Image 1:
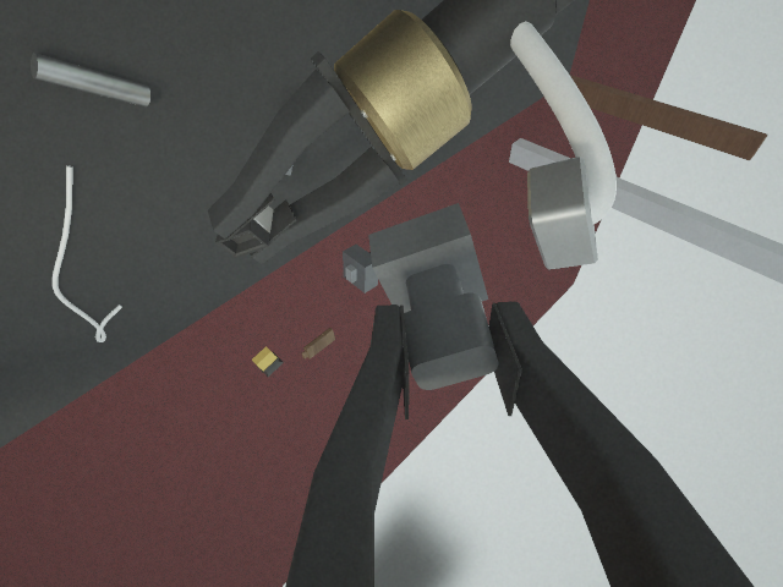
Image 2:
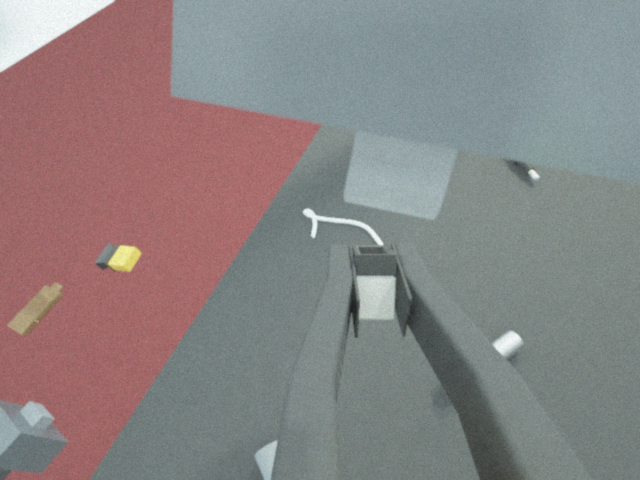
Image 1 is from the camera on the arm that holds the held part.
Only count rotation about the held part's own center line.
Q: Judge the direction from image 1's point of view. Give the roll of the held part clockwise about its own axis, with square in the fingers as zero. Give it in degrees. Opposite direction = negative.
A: -19.2
